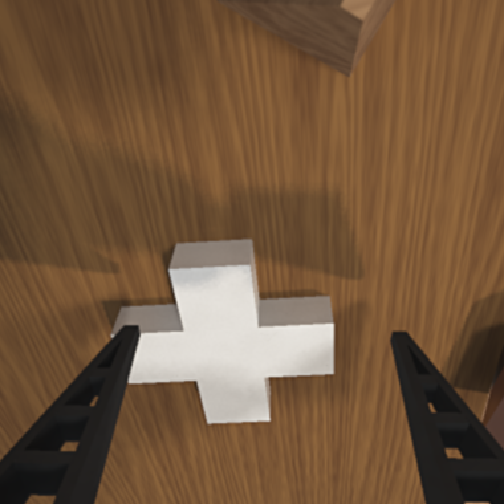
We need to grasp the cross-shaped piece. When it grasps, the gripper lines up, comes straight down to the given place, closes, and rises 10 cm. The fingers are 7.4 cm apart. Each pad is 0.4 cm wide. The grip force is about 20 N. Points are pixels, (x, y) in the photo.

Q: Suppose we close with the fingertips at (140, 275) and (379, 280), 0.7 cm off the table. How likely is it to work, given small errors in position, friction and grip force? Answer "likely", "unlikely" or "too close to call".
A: likely
